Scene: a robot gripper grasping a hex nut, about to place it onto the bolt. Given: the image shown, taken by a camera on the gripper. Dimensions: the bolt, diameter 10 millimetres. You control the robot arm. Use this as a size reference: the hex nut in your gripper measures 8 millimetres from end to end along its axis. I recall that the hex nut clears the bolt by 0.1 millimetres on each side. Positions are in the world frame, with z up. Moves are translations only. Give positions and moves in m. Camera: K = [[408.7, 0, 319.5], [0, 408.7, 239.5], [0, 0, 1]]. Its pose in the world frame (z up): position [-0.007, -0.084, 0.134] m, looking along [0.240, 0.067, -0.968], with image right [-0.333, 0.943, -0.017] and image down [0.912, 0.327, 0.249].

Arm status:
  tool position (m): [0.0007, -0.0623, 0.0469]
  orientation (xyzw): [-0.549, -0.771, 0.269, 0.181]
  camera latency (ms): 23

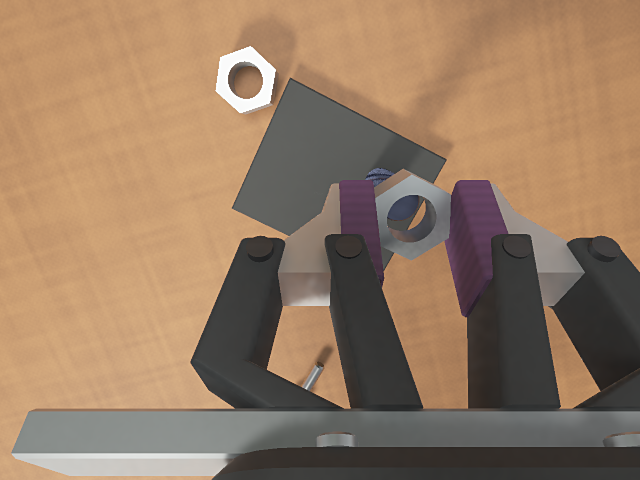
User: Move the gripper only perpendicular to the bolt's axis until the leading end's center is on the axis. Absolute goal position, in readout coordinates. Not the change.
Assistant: [-0.0005, -0.0634, 0.0469]
